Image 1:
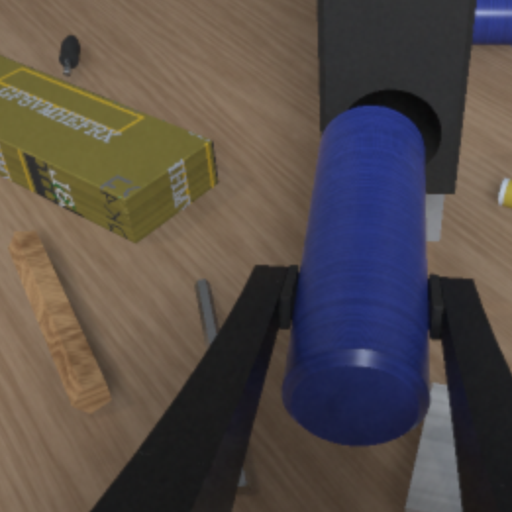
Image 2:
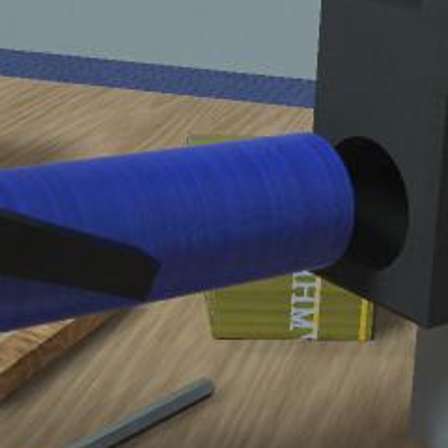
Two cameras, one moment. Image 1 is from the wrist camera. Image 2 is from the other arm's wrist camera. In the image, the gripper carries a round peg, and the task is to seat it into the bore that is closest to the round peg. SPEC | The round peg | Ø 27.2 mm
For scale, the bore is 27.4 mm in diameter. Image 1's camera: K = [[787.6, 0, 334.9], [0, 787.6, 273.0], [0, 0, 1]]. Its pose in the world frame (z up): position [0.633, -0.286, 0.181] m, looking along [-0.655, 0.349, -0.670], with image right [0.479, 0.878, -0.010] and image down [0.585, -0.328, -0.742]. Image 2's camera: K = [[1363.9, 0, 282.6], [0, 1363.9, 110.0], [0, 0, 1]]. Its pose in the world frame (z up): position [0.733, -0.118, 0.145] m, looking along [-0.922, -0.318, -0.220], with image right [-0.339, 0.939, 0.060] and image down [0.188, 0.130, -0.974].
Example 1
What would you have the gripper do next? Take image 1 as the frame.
Shift the round peg 4.7 mm right and 0.8 mm to the far side. Then slide it straight in.
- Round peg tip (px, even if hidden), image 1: (371, 148)
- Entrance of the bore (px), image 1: (390, 135)
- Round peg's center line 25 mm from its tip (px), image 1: (368, 206)
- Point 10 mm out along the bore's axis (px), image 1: (389, 156)
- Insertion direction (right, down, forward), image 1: [0.07, -0.67, 0.74]
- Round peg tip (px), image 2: (317, 198)
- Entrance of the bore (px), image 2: (362, 204)
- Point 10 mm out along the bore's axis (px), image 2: (323, 210)
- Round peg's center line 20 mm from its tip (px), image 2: (235, 212)
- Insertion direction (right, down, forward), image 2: [0.79, -0.09, 0.60]
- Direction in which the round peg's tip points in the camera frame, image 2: [0.79, -0.09, 0.60]
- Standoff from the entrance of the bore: 7.9 mm
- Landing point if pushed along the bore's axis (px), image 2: (347, 193)
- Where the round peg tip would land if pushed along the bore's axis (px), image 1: (372, 131)
